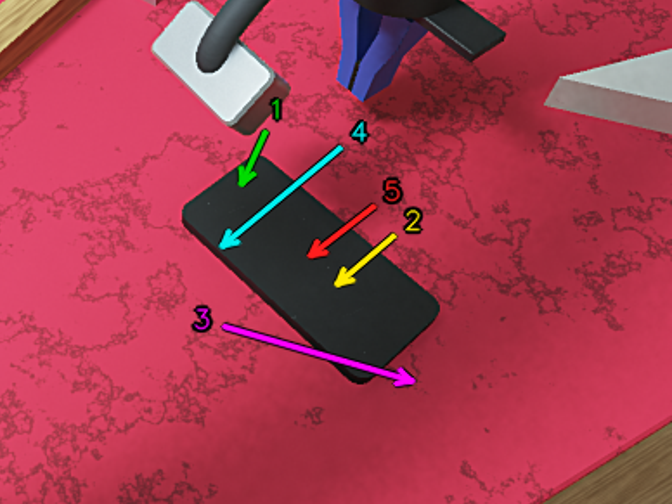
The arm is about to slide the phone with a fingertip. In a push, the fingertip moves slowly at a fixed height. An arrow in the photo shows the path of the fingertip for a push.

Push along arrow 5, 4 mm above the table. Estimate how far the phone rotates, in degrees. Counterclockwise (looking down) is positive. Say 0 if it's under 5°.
0
